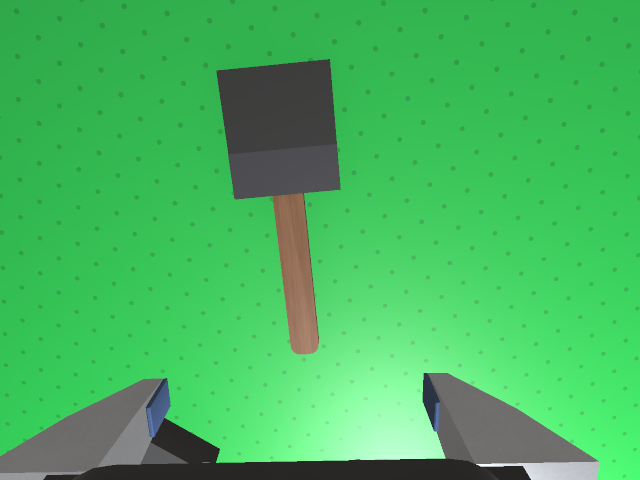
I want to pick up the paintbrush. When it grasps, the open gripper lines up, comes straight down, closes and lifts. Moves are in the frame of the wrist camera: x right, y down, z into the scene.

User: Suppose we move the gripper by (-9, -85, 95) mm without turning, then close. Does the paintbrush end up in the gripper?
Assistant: No.

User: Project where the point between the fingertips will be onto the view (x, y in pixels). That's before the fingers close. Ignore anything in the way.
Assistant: (289, 181)
